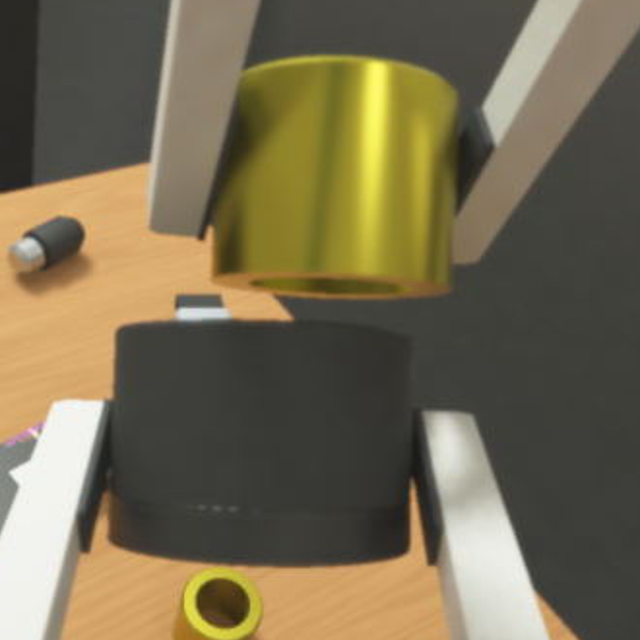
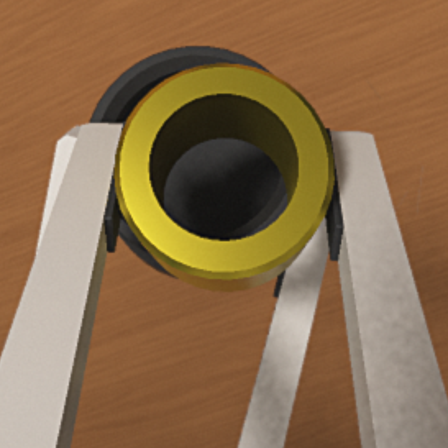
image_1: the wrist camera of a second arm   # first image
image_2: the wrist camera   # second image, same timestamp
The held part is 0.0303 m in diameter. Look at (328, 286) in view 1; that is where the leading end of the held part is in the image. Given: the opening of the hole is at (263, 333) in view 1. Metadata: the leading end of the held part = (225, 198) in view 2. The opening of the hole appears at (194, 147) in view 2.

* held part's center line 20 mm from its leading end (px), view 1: (336, 130)
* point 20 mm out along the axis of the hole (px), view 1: (267, 188)
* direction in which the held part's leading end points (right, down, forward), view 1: [-0.05, 1.00, -0.03]
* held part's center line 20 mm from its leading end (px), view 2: (223, 172)
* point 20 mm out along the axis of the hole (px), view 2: (187, 110)
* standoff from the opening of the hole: 5 mm
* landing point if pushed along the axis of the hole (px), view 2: (225, 205)
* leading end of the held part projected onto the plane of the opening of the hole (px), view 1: (327, 329)
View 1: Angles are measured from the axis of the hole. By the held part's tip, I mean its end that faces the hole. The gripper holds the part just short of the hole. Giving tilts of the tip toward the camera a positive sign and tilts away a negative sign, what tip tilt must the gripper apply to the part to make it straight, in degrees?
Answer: +1.9°
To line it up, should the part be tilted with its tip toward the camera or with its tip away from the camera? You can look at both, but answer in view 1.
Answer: Tilt it 1.9° with its tip toward the camera.
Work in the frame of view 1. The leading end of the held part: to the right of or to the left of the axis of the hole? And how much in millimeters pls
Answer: right, 8 mm
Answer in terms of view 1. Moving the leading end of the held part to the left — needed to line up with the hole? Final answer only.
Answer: yes
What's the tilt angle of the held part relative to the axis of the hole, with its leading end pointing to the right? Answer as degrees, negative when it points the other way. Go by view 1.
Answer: -1.2
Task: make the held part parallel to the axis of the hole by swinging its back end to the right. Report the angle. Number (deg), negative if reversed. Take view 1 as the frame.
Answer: -1.2
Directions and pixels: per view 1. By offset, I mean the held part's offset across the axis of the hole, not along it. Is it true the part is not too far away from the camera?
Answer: Yes
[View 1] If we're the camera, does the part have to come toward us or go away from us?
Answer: away from us
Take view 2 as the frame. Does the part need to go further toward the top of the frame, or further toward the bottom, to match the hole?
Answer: Further toward the top
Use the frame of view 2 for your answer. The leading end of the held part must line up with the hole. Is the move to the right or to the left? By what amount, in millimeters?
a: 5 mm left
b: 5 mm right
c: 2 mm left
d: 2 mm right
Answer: a
